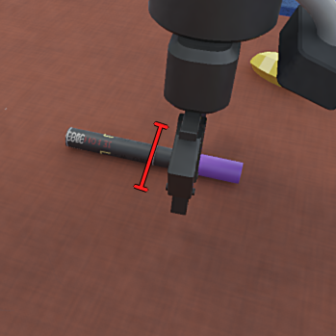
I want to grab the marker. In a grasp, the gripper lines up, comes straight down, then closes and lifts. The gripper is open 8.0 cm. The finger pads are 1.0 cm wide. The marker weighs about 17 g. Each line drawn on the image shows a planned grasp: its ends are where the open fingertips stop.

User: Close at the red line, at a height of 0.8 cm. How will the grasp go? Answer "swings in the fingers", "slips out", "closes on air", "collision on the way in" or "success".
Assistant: success
